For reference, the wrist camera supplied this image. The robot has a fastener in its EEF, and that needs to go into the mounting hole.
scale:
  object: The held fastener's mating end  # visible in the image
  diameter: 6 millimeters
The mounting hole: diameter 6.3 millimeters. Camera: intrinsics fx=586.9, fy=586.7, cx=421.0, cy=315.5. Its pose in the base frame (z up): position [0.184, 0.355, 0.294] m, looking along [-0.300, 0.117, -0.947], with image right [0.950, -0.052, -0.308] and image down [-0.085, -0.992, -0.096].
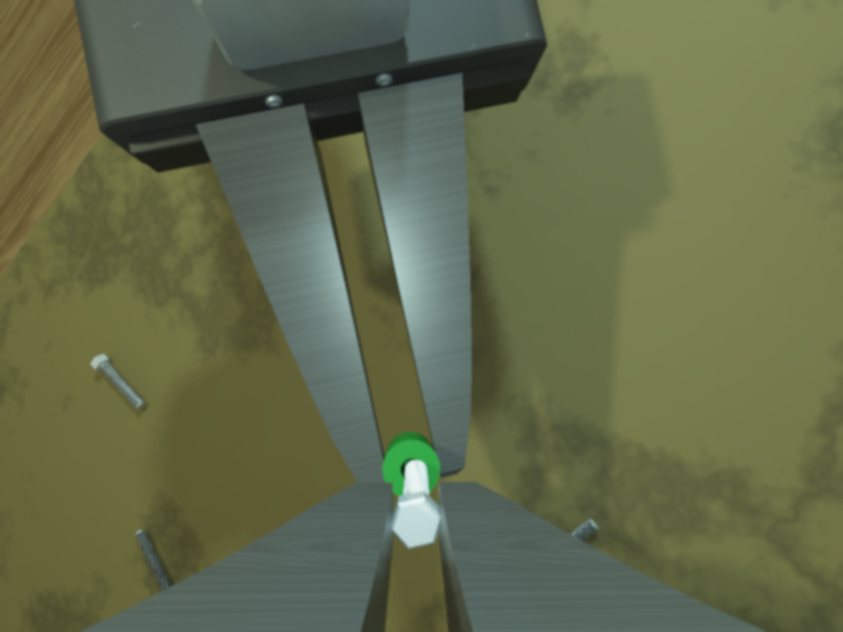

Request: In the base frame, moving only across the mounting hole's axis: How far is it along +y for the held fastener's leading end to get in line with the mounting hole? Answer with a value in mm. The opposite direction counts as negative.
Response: 0
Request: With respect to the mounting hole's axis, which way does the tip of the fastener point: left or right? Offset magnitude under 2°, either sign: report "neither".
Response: neither
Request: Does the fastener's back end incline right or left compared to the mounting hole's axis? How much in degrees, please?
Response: 1.3° left
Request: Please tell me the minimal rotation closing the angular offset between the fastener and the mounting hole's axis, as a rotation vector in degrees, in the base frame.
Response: [-5, 2, 2]
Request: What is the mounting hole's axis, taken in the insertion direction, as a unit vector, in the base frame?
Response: [-0.34, 0.00, -0.94]
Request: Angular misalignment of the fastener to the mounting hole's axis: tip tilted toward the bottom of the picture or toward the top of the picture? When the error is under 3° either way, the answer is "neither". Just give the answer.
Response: Up
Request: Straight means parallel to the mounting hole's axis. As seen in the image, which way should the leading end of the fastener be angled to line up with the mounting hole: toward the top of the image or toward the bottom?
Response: bottom
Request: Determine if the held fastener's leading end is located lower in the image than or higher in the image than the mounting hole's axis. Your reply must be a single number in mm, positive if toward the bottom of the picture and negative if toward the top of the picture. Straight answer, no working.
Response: 0
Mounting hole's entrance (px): (411, 469)
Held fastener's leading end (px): (416, 470)
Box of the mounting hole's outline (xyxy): [400, 458, 422, 480]
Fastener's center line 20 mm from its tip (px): (416, 490)
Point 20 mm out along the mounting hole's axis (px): (412, 480)
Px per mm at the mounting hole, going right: 3.6
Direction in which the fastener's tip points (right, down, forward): [-0.01, 0.02, 1.00]
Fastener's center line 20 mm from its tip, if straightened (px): (418, 482)
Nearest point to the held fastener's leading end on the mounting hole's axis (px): (411, 470)
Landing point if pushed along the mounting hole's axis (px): (415, 469)
